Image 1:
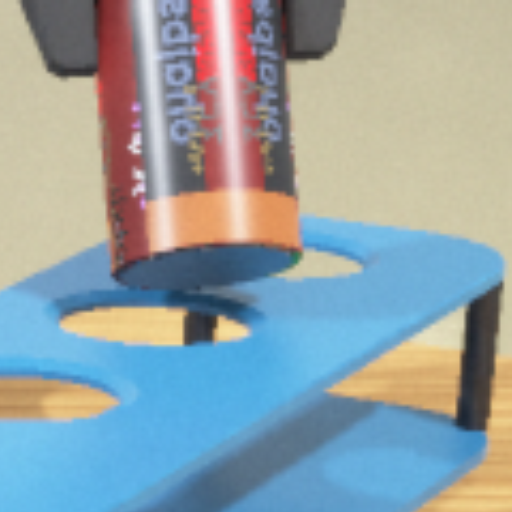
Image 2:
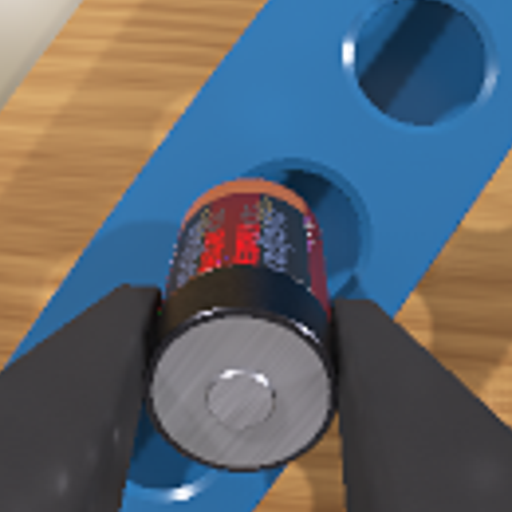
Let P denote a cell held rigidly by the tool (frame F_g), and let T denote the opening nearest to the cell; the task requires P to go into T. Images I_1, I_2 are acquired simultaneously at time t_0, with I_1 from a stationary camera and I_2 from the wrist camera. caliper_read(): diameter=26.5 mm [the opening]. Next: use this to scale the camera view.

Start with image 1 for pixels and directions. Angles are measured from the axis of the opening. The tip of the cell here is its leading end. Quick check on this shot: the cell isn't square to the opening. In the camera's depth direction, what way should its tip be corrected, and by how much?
Away from the camera, 27°

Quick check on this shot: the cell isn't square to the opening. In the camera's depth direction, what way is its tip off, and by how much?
Toward the camera, 27°

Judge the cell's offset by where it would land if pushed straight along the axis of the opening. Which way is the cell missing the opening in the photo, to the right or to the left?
It's missing it to the right.

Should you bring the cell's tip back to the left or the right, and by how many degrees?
The left, 8°

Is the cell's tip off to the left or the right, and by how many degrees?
The right, 8°

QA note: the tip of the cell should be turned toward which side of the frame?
Left

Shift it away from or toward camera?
Toward

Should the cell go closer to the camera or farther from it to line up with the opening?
Closer

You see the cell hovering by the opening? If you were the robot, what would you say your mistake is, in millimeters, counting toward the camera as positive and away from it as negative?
-3 mm
